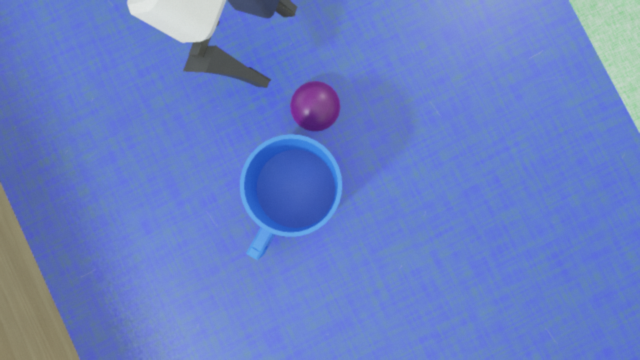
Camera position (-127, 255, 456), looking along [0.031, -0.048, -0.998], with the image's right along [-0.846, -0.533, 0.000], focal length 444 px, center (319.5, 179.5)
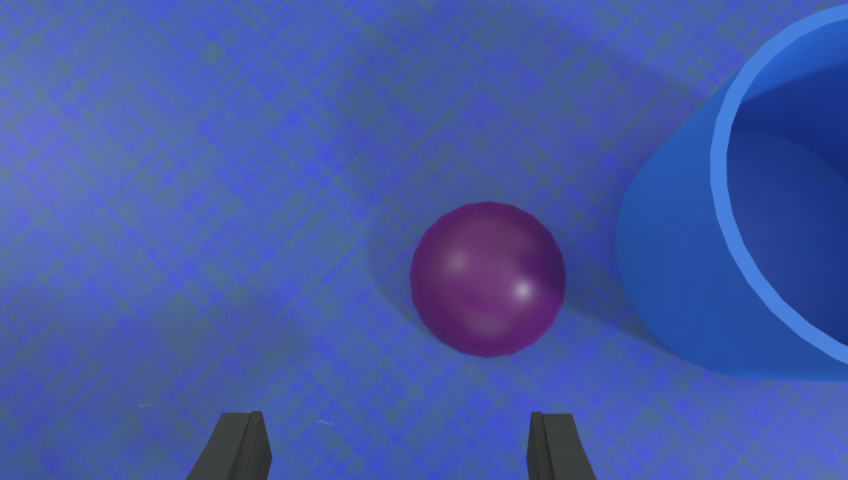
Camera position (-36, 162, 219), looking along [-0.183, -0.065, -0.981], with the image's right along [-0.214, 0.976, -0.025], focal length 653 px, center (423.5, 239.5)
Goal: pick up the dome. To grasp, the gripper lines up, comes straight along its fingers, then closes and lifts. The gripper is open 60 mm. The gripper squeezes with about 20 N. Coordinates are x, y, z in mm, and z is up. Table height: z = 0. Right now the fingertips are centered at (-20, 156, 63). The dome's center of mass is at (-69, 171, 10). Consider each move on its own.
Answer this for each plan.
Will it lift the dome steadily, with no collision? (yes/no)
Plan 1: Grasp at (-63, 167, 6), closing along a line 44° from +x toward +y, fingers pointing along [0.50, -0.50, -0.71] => no
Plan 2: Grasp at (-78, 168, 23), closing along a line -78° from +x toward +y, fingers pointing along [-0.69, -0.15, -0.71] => no
